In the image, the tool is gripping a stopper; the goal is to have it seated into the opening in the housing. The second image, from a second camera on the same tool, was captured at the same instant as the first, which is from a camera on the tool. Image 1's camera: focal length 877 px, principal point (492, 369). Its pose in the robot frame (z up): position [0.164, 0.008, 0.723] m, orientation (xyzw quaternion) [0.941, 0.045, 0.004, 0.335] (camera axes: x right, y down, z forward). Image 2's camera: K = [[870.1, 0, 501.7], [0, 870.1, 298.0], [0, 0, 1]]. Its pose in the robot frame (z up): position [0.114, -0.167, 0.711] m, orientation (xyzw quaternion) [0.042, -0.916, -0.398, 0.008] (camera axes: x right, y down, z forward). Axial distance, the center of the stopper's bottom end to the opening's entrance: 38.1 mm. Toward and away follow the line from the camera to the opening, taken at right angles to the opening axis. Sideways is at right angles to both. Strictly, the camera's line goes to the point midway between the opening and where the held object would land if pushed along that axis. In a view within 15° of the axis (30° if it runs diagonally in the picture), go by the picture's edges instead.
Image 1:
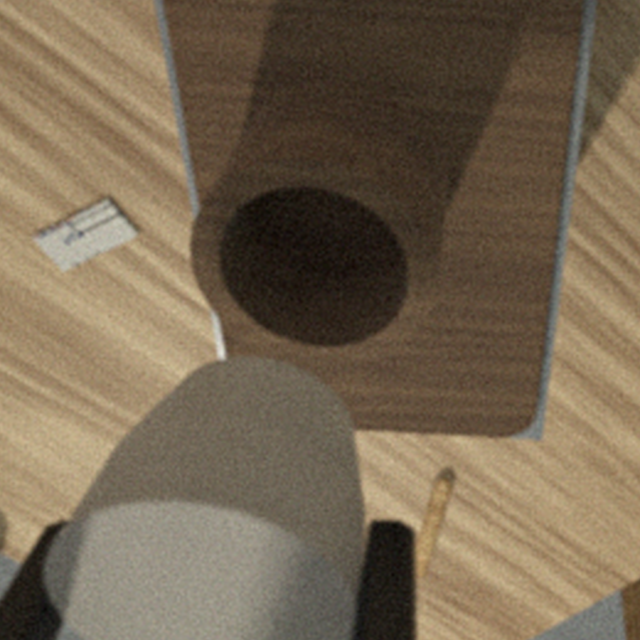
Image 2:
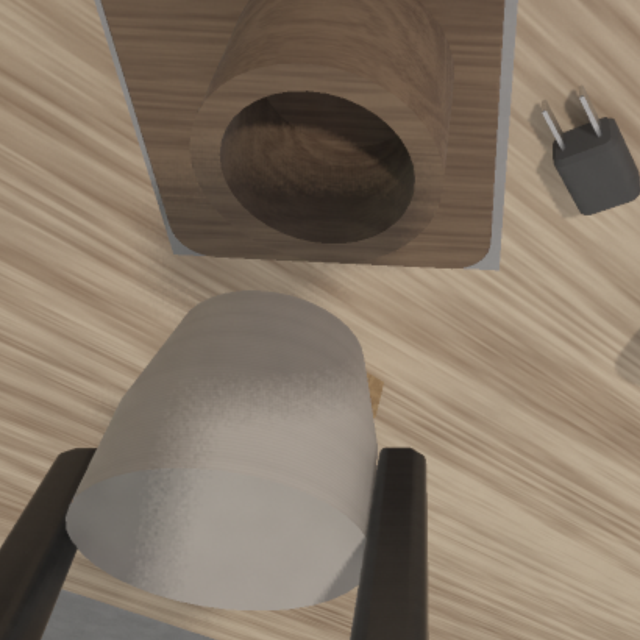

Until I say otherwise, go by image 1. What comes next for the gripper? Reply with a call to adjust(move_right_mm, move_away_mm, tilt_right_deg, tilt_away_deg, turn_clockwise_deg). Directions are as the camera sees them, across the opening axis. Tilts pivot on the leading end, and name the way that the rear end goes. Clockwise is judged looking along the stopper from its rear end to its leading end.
adjust(0.0, -0.1, 0, 0, 0)
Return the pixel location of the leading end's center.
(263, 428)
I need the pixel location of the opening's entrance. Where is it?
(314, 272)
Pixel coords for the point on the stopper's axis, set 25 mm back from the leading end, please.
(211, 581)
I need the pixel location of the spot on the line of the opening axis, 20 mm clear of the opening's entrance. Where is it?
(290, 345)
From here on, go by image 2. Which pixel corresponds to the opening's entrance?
(318, 173)
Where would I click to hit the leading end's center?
(272, 353)
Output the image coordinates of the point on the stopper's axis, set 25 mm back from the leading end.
(229, 522)
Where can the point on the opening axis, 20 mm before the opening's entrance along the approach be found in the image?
(296, 258)
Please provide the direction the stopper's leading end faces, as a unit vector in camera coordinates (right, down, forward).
[0.01, -0.73, 0.68]
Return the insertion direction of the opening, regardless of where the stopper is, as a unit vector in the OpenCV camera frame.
[0.02, -0.73, 0.68]
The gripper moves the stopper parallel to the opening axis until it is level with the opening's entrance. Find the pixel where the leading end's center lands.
(318, 173)
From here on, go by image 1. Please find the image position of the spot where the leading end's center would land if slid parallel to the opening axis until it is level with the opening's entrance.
(314, 272)
